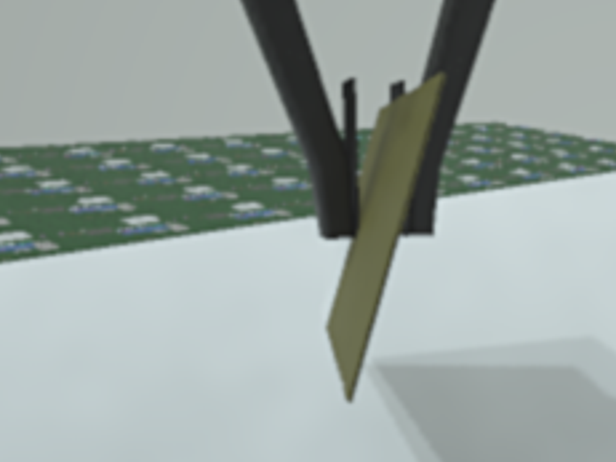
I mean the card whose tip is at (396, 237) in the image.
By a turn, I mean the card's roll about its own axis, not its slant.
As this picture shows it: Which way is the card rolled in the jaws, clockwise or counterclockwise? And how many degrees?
16.8 degrees clockwise
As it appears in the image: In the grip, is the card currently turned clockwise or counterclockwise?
clockwise
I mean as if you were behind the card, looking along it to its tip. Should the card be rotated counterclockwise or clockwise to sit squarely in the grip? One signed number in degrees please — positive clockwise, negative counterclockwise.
+16.8
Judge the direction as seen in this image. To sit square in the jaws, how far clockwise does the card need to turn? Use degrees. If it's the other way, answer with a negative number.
-16.8
